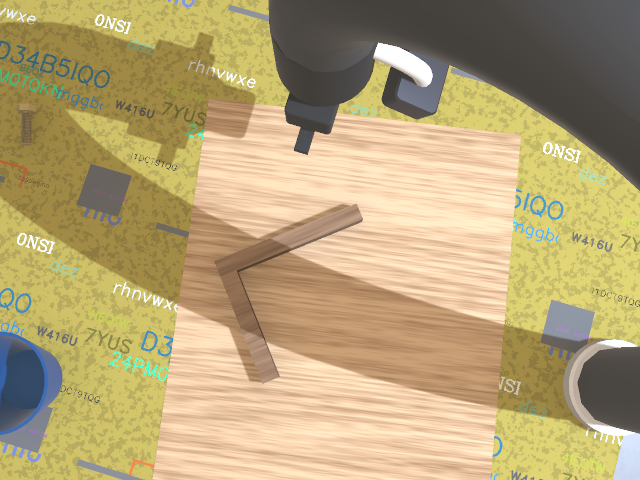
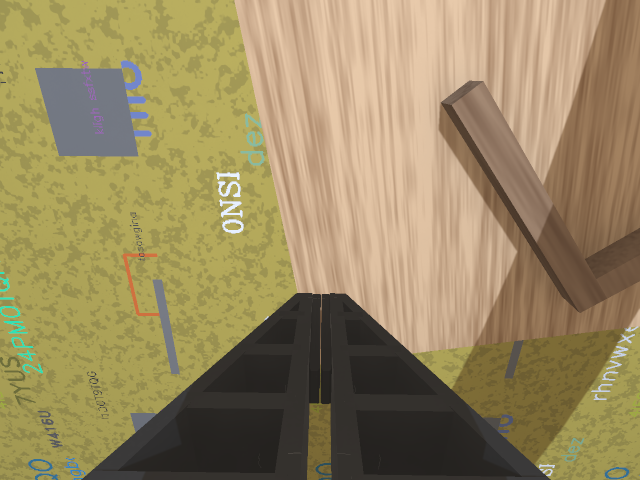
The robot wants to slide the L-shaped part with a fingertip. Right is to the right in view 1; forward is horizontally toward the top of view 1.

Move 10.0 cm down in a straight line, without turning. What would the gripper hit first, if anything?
Nothing
